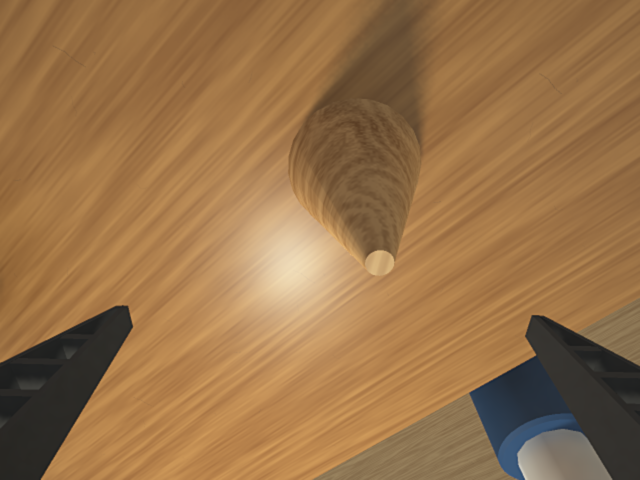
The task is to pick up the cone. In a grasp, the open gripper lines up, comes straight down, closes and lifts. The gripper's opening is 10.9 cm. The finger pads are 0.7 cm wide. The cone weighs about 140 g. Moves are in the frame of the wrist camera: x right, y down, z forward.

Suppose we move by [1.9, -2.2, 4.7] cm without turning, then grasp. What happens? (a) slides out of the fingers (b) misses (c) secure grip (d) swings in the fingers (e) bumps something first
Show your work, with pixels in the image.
Open fingertips: [237, 237] and [510, 244]
Their height above the table: 9.5 cm
Way in: clear.
The fingers overlap it by 2.5 cm from their tips.
Width at the pads: 2.4 cm
Once gripped, the pads press on it about 15° from head-on.
Weight: about 140 g
Center of mass: [358, 185], 0.4 cm horizontally from the middle of where it's gripped
The pads can hold that.
Answer: c
